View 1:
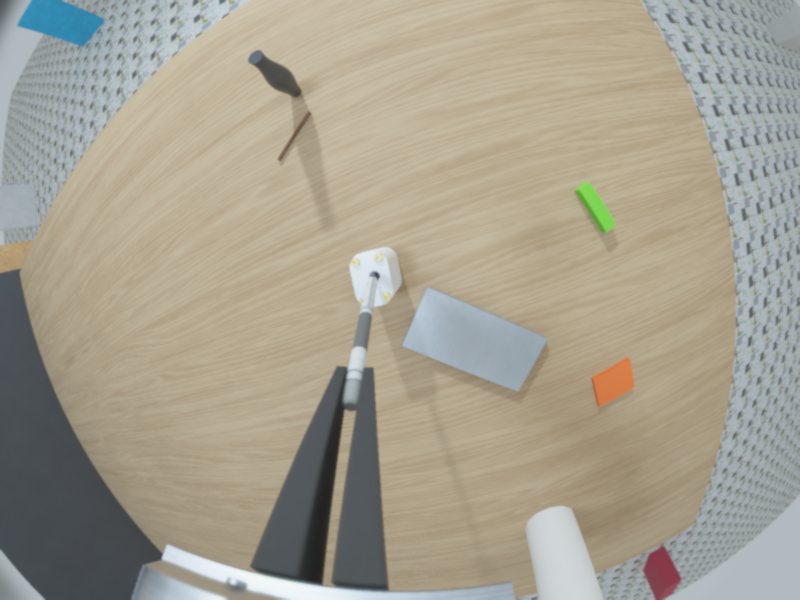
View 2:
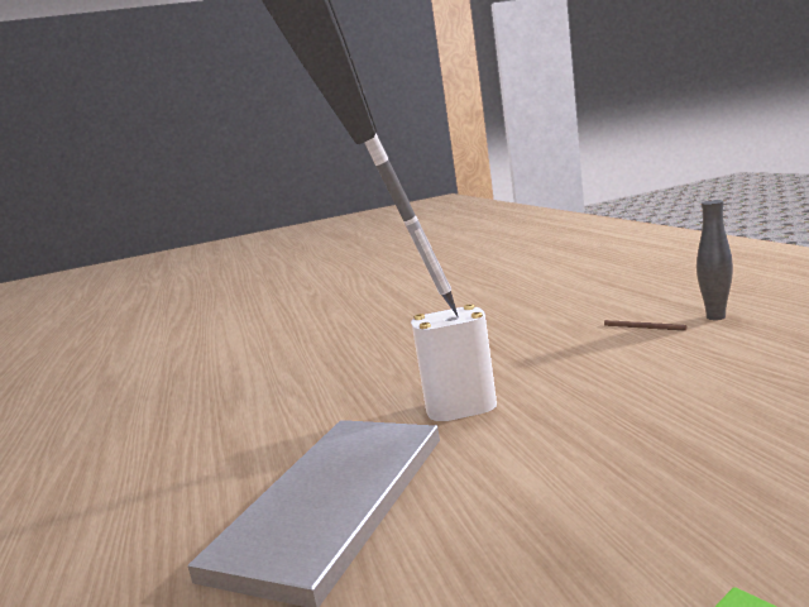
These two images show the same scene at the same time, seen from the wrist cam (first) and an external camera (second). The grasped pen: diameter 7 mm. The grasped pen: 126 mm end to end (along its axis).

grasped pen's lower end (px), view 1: (374, 271)
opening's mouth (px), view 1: (374, 276)
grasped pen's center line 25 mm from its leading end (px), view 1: (371, 287)
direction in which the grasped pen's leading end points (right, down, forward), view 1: [0.00, -0.48, 0.88]
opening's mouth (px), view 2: (451, 318)
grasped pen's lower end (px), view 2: (457, 316)
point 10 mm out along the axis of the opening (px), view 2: (448, 300)
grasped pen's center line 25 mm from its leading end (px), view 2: (438, 278)
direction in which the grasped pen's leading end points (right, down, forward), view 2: [0.43, 0.84, 0.34]
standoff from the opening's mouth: 0 mm
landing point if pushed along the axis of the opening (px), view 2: (457, 317)
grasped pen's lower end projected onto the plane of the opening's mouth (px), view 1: (374, 271)

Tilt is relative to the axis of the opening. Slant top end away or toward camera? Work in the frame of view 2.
away

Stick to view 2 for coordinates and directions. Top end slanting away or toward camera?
toward

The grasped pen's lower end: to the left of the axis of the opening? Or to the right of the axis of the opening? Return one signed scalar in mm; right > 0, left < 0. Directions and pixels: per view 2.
4

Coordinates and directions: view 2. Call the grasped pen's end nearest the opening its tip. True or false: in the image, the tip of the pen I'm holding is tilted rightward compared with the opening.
True

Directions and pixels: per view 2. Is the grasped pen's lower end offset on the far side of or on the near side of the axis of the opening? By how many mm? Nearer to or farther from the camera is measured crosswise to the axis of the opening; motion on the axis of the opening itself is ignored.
0 mm

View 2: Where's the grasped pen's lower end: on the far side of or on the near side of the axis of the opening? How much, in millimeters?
0 mm
